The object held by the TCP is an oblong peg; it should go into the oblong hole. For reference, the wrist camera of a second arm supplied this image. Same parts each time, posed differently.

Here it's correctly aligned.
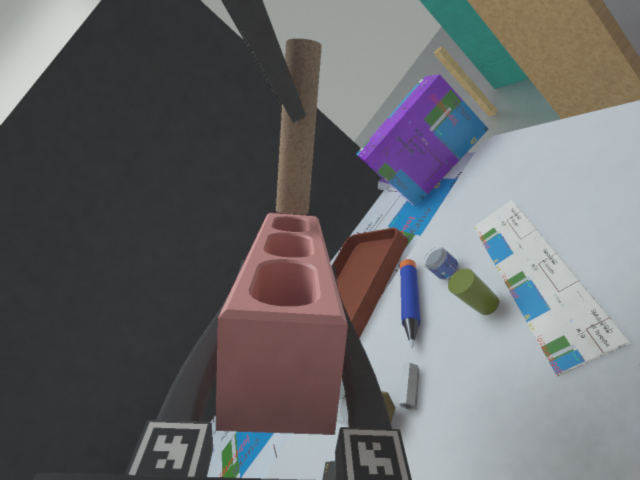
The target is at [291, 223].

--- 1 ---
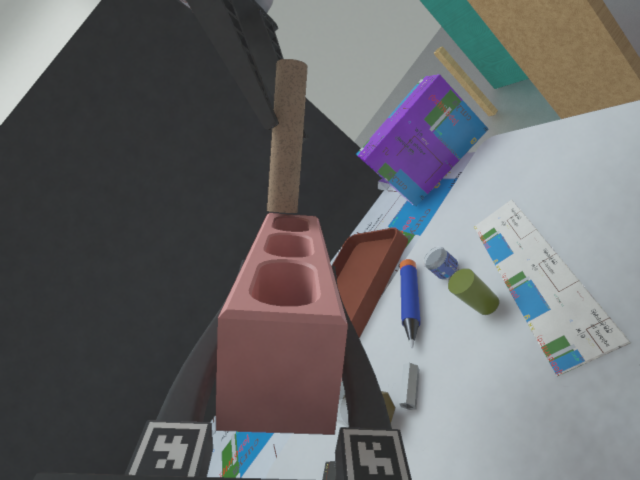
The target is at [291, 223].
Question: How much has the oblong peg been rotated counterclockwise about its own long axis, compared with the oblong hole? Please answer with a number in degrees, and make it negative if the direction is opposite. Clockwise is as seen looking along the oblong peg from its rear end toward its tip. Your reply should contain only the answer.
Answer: 1

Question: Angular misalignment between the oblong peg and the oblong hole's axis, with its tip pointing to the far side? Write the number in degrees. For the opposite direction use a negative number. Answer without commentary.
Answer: -8

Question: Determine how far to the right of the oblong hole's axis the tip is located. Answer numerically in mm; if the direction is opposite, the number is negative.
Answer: -5.9

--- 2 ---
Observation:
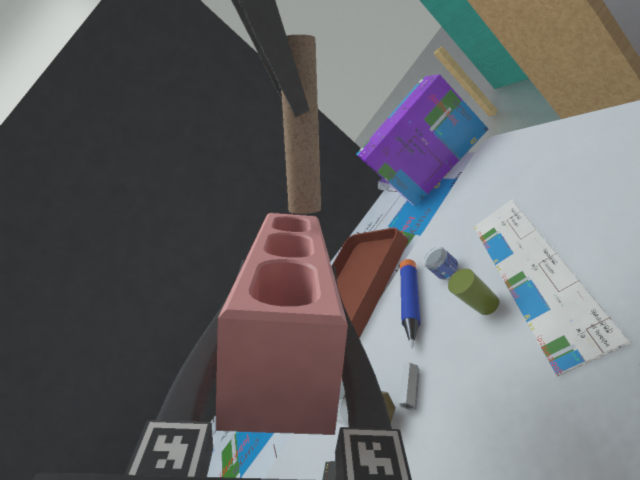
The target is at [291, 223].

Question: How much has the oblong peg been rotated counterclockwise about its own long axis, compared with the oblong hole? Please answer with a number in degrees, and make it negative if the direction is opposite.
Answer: 1

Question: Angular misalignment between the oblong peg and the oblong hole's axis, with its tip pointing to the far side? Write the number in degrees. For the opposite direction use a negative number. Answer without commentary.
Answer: 4

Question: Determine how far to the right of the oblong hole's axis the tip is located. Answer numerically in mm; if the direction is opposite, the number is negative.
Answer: 6.7

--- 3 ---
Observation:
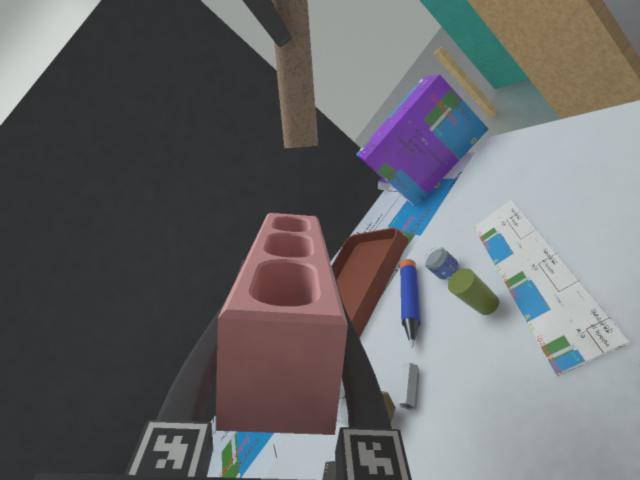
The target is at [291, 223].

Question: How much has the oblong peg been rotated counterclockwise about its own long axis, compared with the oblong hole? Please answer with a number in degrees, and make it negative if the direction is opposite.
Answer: -1

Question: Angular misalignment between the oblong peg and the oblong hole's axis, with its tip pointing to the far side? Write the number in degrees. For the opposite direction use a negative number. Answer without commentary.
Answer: 2

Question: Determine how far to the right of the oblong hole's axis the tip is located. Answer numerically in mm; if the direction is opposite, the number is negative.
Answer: 2.6

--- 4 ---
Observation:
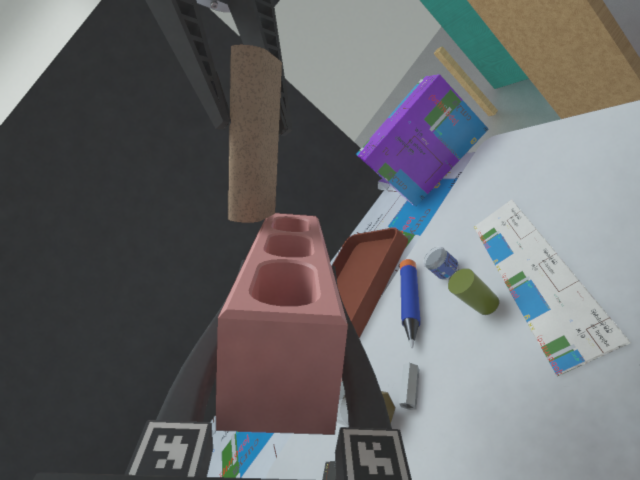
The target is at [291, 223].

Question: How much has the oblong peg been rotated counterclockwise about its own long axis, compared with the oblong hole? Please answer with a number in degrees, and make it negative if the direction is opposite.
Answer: -15

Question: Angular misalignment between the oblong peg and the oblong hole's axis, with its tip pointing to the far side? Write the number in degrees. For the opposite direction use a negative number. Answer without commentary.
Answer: 0

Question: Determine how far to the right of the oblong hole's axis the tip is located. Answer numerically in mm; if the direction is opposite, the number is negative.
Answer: -22.1

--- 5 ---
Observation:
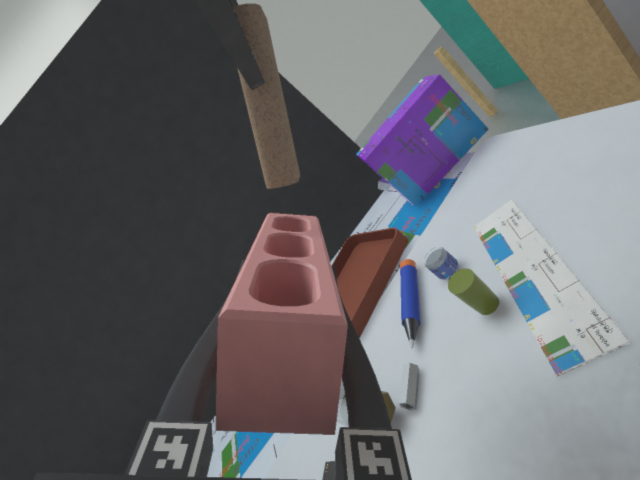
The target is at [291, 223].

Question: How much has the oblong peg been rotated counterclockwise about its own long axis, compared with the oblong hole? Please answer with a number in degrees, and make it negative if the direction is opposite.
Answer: -3

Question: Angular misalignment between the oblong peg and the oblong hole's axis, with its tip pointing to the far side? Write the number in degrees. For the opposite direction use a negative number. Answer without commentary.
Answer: 3

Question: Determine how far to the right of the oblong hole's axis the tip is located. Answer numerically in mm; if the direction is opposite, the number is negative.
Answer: -5.8

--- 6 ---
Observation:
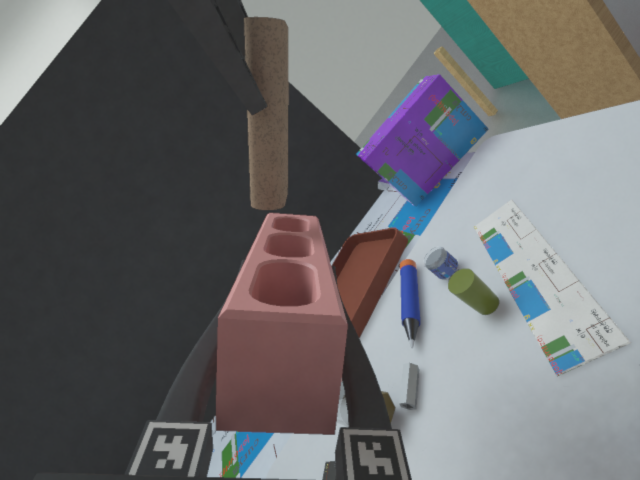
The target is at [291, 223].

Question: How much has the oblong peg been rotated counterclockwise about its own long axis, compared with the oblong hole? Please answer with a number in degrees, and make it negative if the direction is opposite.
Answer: -2

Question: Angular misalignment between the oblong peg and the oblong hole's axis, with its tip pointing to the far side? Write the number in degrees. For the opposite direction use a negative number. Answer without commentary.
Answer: 10

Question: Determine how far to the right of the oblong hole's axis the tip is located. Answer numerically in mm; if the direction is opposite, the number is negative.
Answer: -12.8

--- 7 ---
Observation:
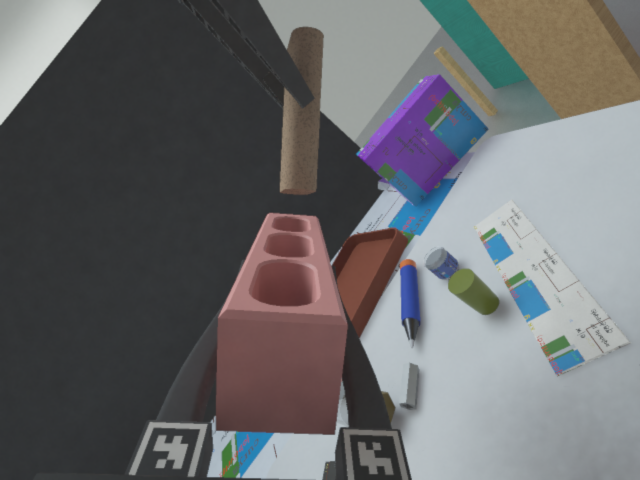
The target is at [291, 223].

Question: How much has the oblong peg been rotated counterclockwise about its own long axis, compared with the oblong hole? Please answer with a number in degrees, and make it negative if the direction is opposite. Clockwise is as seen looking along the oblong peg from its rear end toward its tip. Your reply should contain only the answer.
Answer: 8

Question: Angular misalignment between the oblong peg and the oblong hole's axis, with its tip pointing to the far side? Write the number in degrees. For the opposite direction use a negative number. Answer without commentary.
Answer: -11

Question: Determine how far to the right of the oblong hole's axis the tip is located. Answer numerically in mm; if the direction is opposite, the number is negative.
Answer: 1.9
